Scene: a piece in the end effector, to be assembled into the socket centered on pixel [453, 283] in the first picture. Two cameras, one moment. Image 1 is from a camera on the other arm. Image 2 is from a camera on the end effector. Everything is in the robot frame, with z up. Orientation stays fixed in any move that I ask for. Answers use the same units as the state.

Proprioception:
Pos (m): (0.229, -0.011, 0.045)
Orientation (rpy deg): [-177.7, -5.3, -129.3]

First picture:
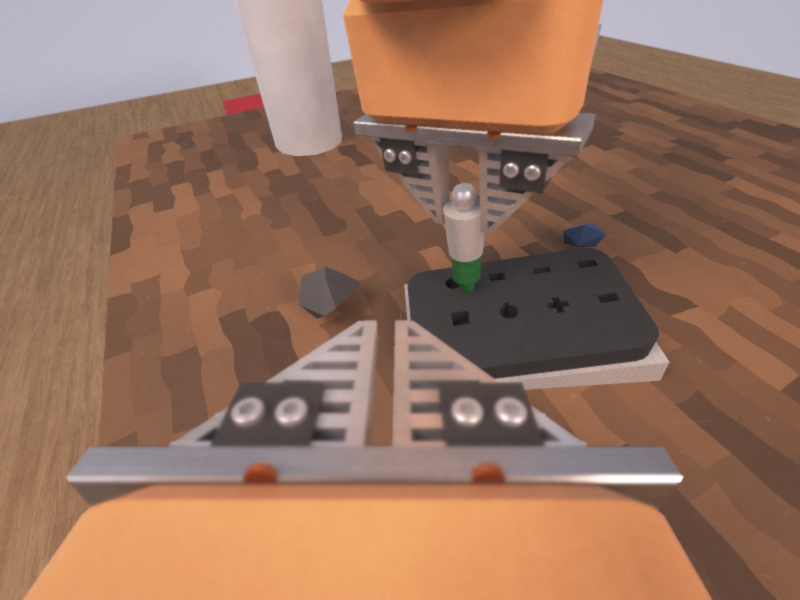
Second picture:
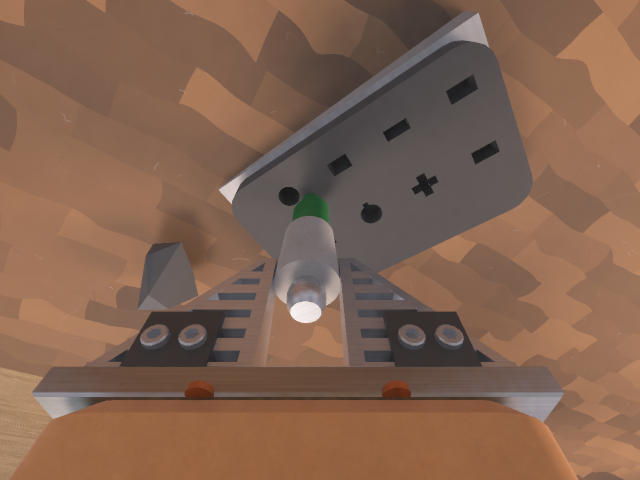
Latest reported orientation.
[-177.7, -5.3, -129.3]
